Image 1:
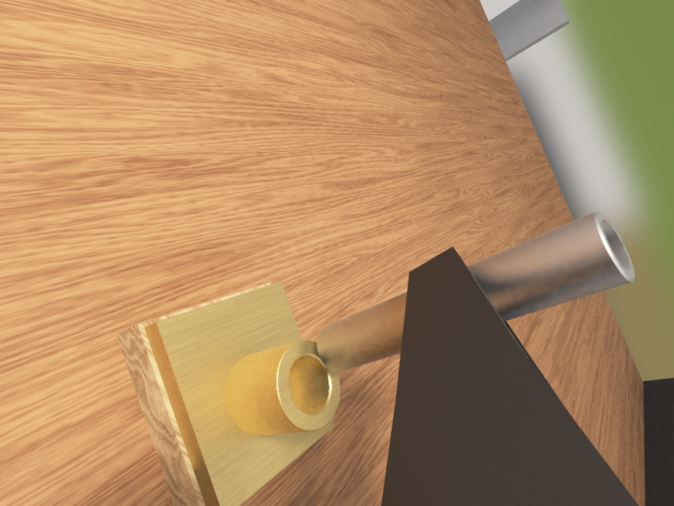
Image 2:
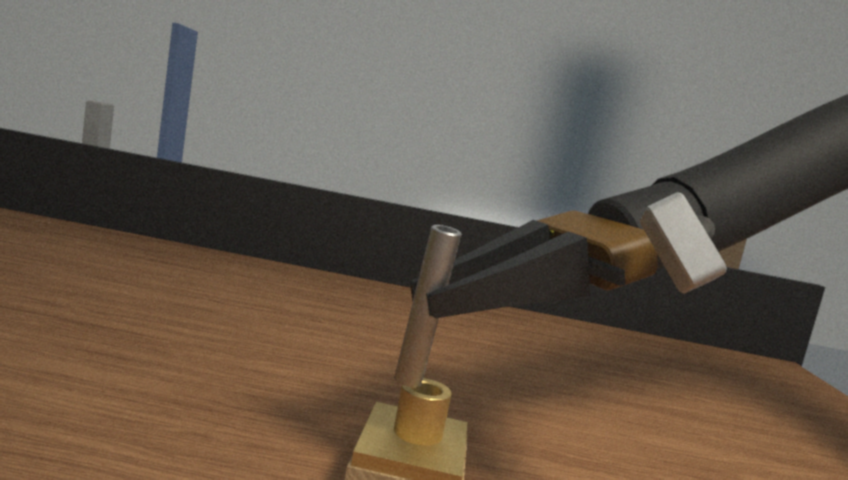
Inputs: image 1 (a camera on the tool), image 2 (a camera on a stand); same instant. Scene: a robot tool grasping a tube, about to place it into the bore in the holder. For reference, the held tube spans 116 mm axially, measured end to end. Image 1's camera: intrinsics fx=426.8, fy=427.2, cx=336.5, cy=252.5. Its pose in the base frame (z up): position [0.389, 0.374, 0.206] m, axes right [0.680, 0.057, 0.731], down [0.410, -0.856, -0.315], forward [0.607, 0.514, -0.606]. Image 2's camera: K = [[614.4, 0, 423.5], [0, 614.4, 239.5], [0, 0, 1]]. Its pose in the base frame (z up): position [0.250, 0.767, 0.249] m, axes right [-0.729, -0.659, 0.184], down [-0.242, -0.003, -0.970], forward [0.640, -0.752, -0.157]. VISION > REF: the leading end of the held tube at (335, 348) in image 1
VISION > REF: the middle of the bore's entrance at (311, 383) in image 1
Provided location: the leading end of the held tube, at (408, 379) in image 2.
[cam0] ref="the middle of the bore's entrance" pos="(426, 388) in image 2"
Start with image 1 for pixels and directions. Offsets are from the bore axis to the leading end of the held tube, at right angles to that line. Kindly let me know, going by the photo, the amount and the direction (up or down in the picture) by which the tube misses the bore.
Up, 12 mm

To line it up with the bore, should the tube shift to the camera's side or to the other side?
the camera's side

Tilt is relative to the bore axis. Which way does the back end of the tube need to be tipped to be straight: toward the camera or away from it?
The back end needs to be tipped away from the camera.
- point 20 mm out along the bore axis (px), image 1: (345, 377)
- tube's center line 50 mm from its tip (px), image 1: (423, 315)
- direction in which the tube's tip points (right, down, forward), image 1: [-0.66, 0.38, 0.65]
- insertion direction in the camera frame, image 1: [-0.73, 0.32, 0.61]
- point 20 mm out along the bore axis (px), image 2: (431, 363)
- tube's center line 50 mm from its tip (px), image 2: (424, 317)
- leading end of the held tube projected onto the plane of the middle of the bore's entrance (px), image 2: (406, 388)
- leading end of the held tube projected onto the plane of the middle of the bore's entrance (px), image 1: (323, 351)
